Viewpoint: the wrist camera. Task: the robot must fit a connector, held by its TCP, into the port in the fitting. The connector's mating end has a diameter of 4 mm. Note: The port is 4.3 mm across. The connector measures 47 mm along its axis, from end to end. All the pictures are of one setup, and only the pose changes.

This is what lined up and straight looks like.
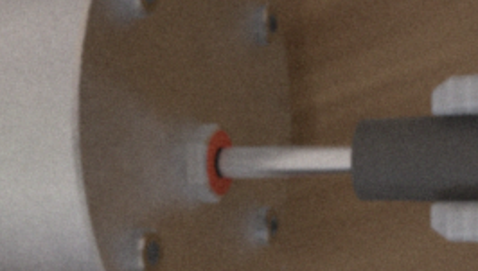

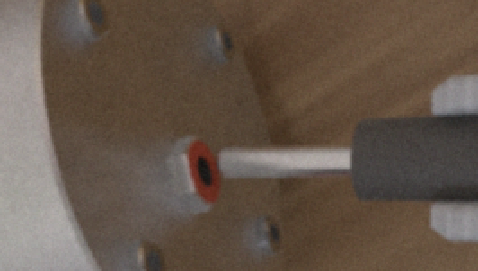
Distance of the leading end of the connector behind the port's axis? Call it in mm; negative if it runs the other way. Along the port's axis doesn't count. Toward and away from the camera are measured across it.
1.1
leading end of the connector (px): (221, 162)
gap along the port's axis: 2.2 mm

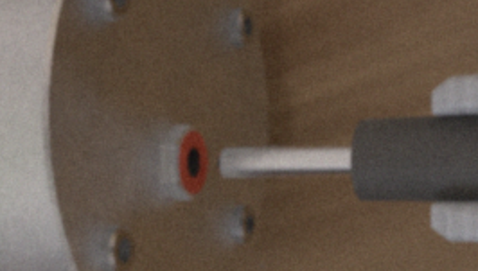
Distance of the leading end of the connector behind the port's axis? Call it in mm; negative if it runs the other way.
0.1
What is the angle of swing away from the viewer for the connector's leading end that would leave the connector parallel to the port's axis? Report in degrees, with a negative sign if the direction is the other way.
0
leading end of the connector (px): (221, 162)
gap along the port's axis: 4.1 mm

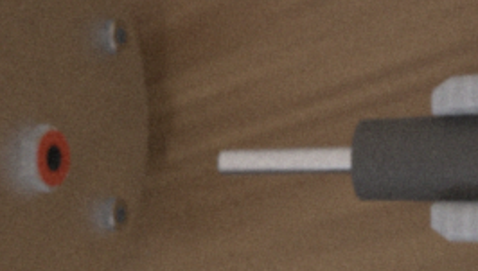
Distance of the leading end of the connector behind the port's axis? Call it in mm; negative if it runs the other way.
0.9
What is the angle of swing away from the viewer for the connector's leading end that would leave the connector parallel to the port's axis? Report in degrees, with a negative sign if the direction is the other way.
1
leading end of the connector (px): (221, 162)
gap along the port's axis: 27.2 mm

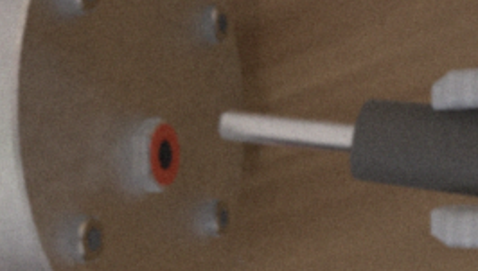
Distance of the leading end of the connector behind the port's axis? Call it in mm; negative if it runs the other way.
0.5
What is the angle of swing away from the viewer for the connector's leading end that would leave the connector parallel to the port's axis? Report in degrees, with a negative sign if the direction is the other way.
0
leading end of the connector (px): (223, 123)
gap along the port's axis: 8.4 mm

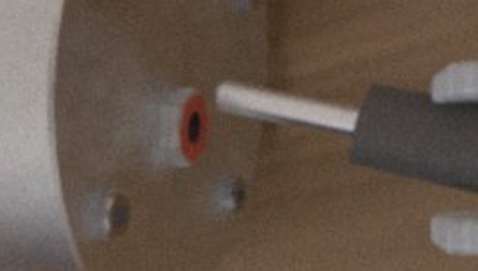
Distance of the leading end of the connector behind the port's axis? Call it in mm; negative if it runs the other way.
0.7
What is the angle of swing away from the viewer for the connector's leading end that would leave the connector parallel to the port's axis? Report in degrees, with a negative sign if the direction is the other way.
5
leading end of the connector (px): (218, 94)
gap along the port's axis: 2.7 mm
